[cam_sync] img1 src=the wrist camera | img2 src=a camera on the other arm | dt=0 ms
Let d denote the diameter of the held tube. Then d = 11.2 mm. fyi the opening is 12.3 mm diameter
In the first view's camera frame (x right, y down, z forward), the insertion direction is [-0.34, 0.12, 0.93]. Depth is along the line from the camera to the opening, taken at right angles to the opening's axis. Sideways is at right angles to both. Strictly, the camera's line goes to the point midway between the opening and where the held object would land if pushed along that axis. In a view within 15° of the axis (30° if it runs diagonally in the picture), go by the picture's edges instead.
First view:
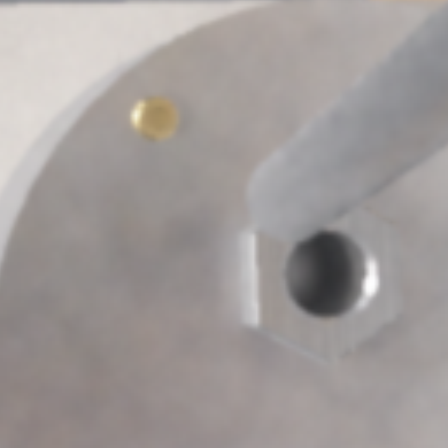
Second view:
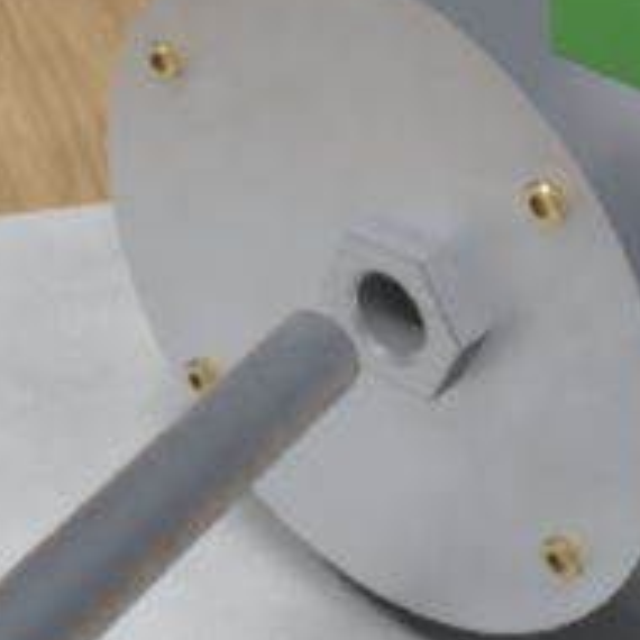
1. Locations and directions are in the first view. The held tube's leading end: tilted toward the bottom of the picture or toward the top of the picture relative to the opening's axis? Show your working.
Leading end at [289, 198]
50 mm back along its center line: [417, 99]
If it were straight, that would be at [428, 188]
The difference has a component of 89.6 px toward the top of the picture
At about 9.83 px/mm, that's 89.6 / 9.83 = 9.1 mm
Its back end leans asin(9.1 / 50) = 10° that way, so its leading end points toward the bottom of the picture
Answer: down
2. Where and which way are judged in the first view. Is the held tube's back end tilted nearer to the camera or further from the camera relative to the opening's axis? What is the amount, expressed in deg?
nearer, 1°
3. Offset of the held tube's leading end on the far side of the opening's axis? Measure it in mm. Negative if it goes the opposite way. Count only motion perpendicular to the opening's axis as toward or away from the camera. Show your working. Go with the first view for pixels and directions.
The first view: leading end at [289, 198], opening at [328, 274]
The second view: leading end at [319, 351], opening at [386, 318]
Let g be the gap along the axis, d the offset away from the first view's camera, and s the offset downward in the first view
s ≈ -10.0 mm
In the first view it looks -5.7 mm out along the axis: 0.3 g + 0.95 d + 0.06 s = -5.7
In the second view it looks 8.7 mm out along the axis: 0.8 g + 0.44 d + 0.41 s = 8.7
Solving: g = 22.9 mm, d = -12.6 mm
Answer: -12.6
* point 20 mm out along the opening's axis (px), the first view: [375, 277]
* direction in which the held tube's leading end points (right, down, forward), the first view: [-0.32, 0.30, 0.90]
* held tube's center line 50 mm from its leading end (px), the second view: [49, 609]
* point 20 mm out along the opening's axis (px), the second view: [279, 392]
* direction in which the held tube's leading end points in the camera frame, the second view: [0.50, -0.35, 0.79]
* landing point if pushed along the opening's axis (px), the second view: [444, 266]
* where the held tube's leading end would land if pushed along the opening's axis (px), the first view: [243, 201]
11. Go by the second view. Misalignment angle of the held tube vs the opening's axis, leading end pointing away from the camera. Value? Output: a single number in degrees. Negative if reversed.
8
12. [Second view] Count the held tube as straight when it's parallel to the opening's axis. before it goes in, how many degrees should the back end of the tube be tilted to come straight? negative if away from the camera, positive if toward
-8°
